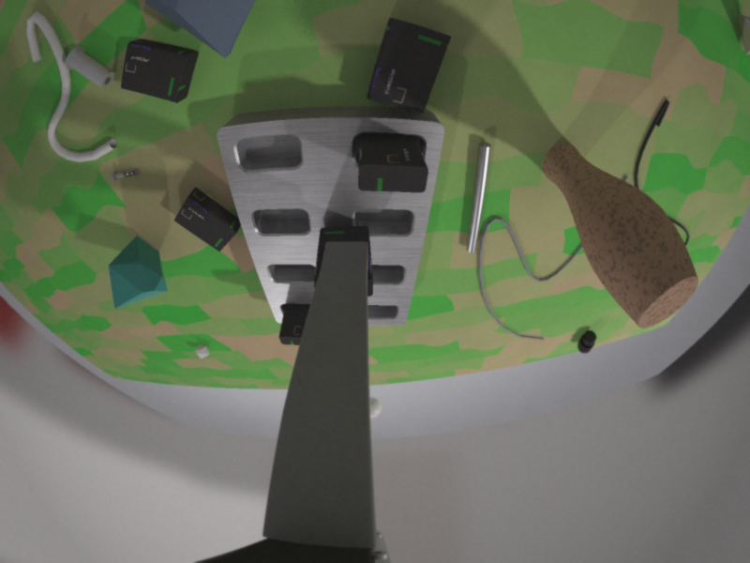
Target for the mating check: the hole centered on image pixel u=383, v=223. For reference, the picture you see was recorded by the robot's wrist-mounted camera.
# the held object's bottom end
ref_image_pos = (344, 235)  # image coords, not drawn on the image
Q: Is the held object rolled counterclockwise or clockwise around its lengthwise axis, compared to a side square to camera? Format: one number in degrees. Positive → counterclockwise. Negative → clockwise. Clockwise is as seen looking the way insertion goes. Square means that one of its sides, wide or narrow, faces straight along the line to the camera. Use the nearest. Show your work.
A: Across its leading end, its midline runs from (320, 236) to (369, 234)
Square to the camera, that would run from (320, 234) to (369, 235)
So it's rolled about 4° counterclockwise
=> 4

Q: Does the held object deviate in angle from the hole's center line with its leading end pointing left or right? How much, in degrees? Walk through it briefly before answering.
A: Leading end at (344, 235)
10 mm back along its center line: (344, 248)
If it were straight, that would be at (343, 248)
The difference has a component of 0.9 px right
At about 2.05 px/mm, that's 0.9 / 2.05 = 0.4 mm
Its rear end leans asin(0.4 / 10) = 2° that way, so its leading end points left
=> 2° left

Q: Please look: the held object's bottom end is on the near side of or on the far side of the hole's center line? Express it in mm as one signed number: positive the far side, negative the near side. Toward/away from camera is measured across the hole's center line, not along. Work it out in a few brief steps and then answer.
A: Leading end at (344, 235), hole at (383, 223)
Gap along the axis ≈ 2.5 mm
Pushed straight in, it lands at (345, 232)
Its miss has a component of 9.3 px to the far side
Scale that way ≈ 1.53 px/mm
Offset = 9.3 / 1.53 = 6.1 mm
=> 6.1
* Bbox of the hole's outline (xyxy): [354, 209, 414, 235]
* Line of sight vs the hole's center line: 38°
